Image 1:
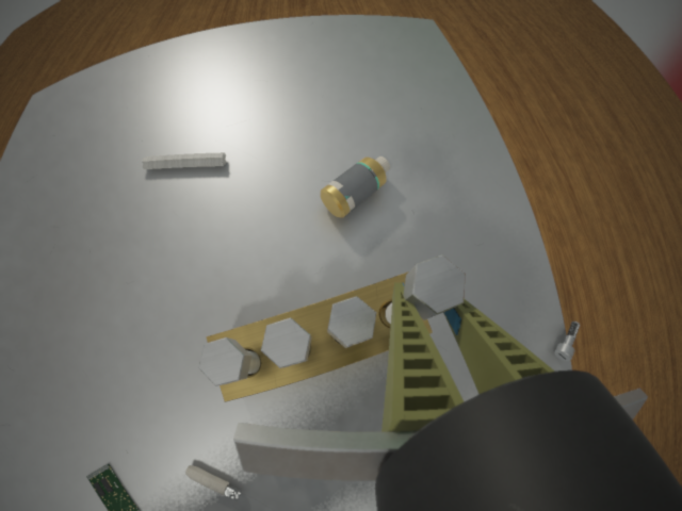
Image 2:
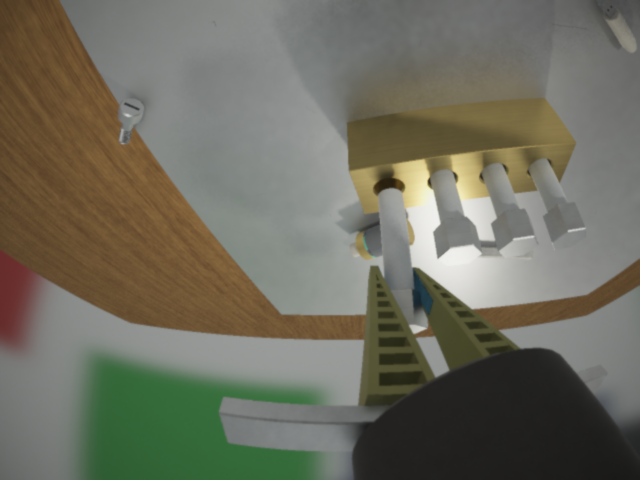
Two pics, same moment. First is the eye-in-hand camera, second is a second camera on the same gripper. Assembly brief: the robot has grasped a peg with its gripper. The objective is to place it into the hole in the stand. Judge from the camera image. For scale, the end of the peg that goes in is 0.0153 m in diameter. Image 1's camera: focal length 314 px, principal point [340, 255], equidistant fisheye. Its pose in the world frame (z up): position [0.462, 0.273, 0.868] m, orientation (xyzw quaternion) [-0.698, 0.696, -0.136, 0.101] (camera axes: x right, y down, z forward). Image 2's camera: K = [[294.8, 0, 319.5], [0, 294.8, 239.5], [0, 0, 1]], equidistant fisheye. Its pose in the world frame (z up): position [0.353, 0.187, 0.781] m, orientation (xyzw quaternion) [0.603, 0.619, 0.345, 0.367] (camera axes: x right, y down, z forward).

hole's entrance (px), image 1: [394, 313]
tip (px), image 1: [397, 314]
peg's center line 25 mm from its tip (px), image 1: [406, 307]
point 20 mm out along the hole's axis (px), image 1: [401, 308]
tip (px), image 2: [390, 196]
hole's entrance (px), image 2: [389, 188]
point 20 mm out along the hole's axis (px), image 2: [392, 215]
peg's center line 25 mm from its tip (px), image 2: [394, 231]
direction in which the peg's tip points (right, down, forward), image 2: [0.04, -0.87, 0.49]
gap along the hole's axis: 0.74 cm
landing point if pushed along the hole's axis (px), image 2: [389, 187]
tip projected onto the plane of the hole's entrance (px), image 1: [394, 315]
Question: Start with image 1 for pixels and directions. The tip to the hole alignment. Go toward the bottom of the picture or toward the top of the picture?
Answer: up
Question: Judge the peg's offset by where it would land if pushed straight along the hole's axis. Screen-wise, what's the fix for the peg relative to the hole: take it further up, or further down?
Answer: Take it further up on the screen.
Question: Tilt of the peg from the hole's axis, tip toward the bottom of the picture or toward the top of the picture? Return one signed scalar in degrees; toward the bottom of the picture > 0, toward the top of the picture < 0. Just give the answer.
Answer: 0.0
